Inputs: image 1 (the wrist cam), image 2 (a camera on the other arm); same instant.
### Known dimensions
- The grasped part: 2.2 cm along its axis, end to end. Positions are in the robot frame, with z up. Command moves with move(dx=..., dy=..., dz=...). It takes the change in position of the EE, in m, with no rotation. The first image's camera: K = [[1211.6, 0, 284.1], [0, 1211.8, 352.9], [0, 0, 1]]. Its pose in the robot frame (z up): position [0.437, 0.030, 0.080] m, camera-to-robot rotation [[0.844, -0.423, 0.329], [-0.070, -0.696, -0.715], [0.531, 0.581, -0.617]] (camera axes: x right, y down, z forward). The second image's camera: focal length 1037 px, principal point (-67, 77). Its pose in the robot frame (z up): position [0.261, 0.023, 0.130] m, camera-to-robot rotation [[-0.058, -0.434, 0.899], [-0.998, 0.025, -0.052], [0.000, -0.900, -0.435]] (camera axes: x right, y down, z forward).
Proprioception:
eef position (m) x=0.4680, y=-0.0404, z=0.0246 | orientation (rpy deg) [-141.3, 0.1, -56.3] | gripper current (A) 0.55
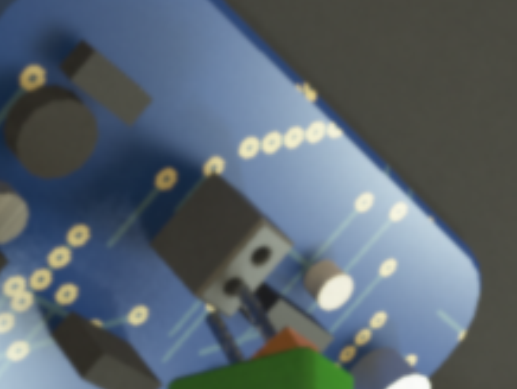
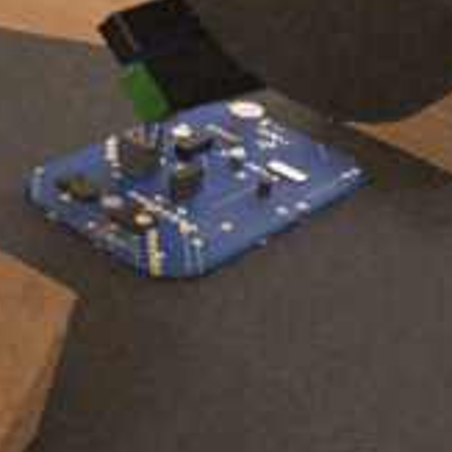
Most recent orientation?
[-141.3, 0.1, -56.3]
